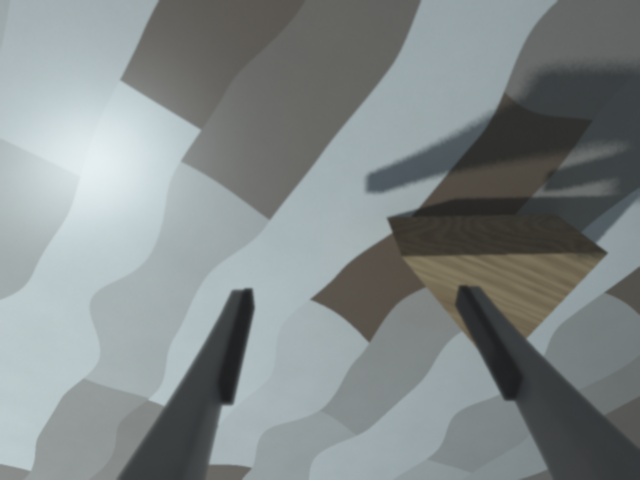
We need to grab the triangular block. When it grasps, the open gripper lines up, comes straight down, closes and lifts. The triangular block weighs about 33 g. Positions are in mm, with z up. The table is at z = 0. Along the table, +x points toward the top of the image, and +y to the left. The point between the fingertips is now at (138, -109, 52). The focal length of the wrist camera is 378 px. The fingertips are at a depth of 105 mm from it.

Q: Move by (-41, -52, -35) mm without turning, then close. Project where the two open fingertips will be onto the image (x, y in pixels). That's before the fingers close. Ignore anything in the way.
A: (401, 325) and (536, 323)

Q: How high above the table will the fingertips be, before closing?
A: 17 mm

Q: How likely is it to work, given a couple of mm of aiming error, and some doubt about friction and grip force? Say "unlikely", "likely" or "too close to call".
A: too close to call
